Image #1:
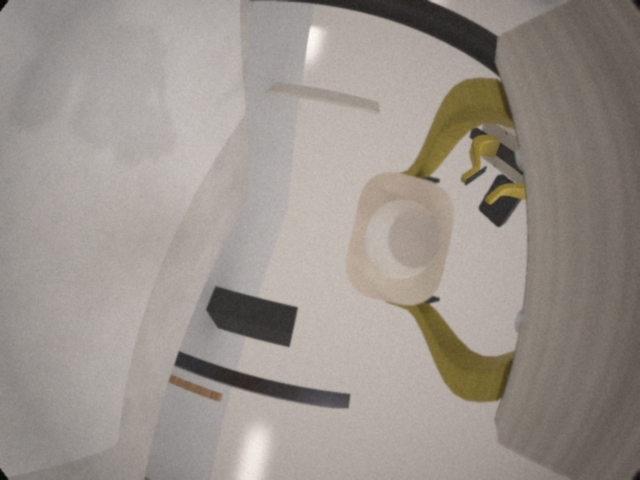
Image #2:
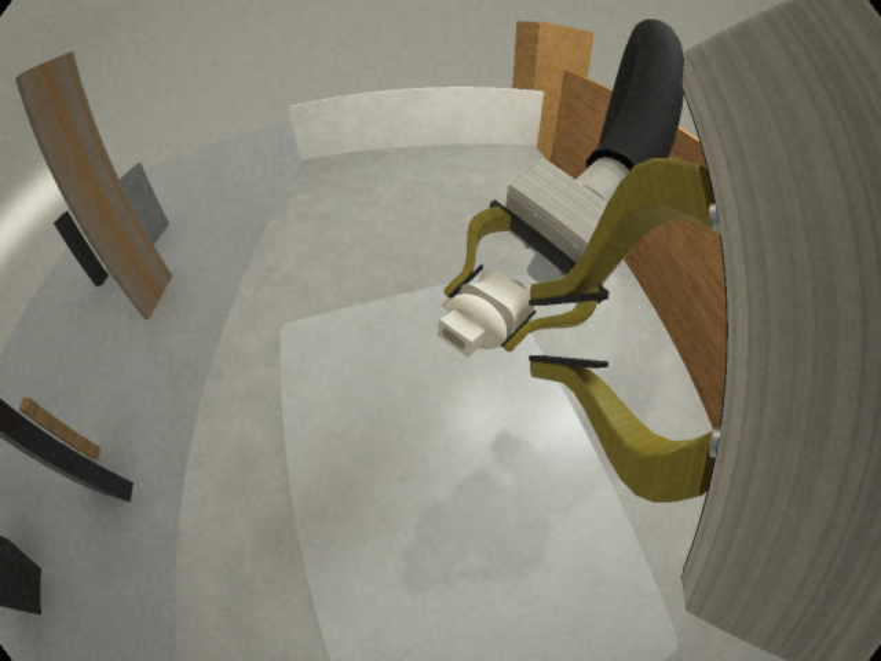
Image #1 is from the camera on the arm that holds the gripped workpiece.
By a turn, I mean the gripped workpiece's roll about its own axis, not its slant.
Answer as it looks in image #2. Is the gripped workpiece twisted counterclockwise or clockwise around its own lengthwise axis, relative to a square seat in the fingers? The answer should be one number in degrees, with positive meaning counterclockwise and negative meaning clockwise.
13
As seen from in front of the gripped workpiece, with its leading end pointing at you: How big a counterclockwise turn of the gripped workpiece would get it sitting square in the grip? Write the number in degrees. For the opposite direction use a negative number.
-13
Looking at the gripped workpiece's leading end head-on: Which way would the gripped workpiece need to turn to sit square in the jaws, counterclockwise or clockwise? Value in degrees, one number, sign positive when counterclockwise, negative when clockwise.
-13
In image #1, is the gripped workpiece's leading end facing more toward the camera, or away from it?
Away
